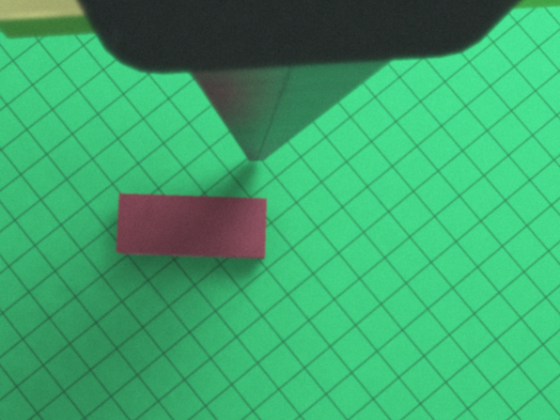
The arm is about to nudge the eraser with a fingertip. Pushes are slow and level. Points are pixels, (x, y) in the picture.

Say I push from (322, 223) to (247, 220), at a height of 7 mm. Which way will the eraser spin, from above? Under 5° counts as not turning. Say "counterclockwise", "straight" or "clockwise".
straight
